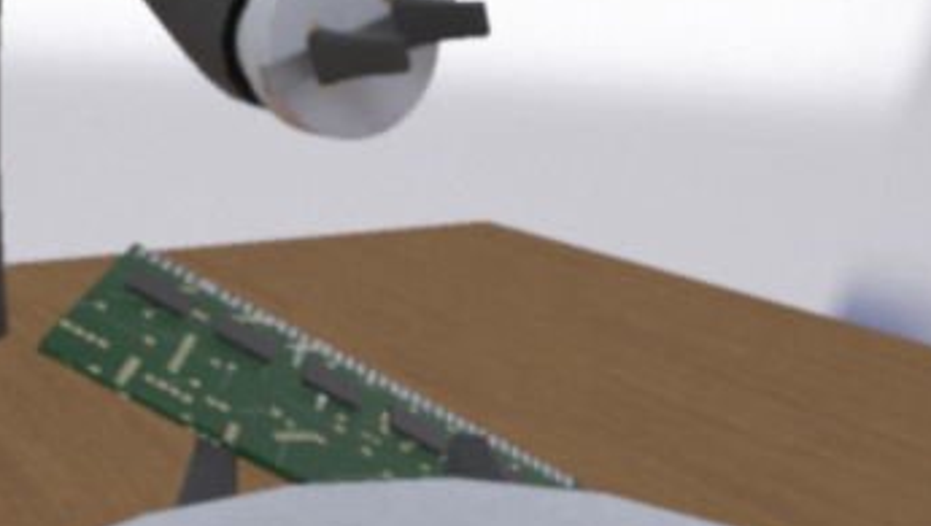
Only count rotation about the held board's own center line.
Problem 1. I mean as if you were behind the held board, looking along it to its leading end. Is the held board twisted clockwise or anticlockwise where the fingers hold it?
Clockwise
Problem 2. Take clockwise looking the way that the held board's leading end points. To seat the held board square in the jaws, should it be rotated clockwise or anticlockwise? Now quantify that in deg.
Anticlockwise, 26.0°
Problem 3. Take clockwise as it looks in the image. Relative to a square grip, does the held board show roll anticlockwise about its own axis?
No
